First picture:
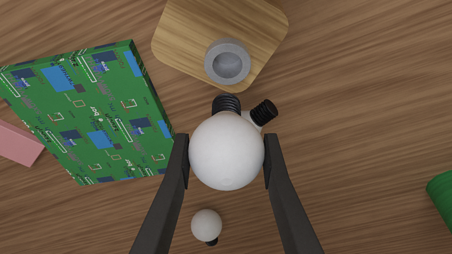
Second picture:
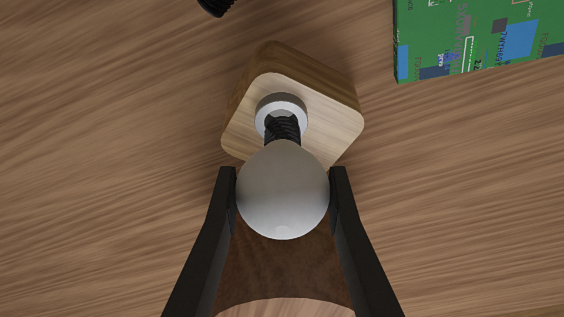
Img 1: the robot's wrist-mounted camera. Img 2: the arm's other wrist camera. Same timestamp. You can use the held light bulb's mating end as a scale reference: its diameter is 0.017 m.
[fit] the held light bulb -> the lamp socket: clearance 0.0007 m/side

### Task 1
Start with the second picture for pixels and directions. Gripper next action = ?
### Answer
Shift the held light bulb 0.0007 m to the left and 0.0129 m further from the camera. Then slide it straight in.
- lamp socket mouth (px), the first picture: (227, 65)
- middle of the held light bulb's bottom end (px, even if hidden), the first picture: (226, 104)
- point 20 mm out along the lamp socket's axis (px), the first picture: (227, 84)
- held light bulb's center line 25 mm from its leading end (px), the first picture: (226, 132)
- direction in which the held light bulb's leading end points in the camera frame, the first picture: [0.00, -0.66, 0.75]
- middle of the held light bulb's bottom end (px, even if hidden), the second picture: (282, 129)
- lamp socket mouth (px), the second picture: (281, 123)
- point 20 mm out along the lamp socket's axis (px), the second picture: (281, 147)
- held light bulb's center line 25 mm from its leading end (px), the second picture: (282, 166)
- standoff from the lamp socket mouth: 0.0218 m
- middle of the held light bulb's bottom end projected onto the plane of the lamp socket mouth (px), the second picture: (282, 103)
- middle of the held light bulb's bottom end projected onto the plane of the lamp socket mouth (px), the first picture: (226, 83)

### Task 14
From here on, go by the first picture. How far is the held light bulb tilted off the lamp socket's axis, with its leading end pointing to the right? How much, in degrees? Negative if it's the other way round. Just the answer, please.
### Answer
0
